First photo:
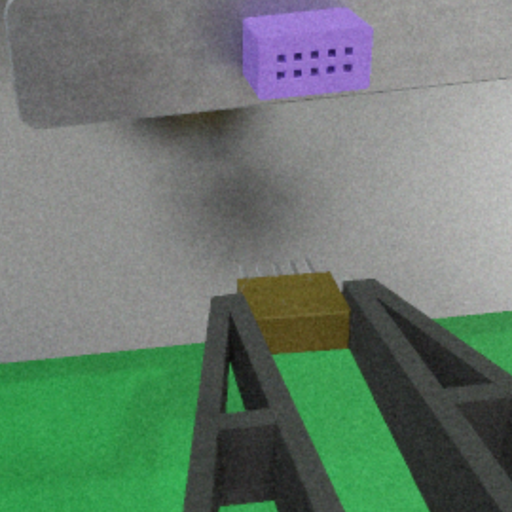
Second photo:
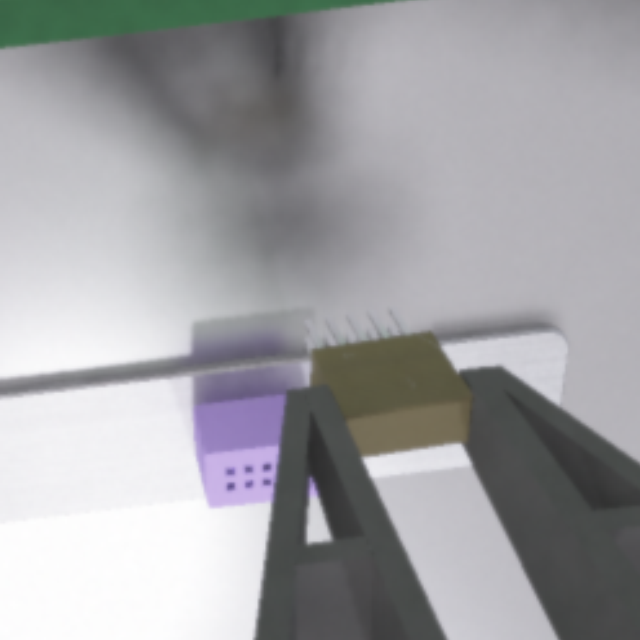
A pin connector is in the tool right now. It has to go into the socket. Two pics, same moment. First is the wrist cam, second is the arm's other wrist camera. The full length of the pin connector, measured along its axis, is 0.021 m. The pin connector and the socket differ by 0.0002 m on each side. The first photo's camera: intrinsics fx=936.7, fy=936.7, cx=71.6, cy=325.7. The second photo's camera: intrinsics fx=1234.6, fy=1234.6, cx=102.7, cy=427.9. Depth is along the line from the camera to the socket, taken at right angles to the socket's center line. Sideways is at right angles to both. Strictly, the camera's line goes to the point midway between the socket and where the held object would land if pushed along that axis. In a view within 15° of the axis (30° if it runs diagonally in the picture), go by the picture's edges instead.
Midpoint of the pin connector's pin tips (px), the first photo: [274, 271]
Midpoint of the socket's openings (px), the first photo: [314, 63]
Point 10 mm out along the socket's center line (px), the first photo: [333, 83]
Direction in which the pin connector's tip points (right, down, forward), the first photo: [0.02, -0.47, 0.88]
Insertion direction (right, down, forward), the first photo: [-0.04, -0.52, 0.85]
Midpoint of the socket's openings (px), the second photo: [267, 475]
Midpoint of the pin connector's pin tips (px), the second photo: [349, 324]
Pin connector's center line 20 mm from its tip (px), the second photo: [405, 426]
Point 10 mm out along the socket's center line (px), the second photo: [281, 519]
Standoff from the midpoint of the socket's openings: 11 mm
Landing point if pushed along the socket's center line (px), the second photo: [327, 281]
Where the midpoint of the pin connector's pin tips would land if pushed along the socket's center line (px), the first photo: [259, 239]

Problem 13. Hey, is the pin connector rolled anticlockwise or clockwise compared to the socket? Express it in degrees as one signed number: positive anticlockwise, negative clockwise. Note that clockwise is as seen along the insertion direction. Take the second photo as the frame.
0

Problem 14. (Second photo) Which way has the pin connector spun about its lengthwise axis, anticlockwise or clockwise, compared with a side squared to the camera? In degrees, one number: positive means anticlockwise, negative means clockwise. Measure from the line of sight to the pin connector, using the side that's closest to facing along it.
-25

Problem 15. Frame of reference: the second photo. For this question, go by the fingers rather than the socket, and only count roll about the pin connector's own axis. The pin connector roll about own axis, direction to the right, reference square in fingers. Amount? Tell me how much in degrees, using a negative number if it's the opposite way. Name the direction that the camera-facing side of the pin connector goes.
0

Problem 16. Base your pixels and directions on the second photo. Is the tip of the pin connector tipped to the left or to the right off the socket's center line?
Left

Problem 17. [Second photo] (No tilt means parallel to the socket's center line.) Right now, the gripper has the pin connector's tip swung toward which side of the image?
Left

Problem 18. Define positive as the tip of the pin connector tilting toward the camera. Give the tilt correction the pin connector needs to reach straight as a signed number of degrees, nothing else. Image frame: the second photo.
-5

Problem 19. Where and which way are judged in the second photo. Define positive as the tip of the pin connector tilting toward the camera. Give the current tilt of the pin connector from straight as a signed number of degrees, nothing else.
5

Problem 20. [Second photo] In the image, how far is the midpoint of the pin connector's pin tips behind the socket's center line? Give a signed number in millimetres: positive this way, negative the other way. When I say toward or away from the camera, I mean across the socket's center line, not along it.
-25

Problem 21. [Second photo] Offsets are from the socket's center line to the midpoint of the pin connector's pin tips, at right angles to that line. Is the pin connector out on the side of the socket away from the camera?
No

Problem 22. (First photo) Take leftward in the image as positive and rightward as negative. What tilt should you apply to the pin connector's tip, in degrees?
4°

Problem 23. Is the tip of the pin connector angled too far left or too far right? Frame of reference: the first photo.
Too far right

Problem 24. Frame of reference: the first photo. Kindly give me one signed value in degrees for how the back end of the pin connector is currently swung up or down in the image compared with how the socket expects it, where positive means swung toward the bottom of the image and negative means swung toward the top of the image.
-3°

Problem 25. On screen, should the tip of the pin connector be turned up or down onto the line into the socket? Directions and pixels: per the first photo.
up
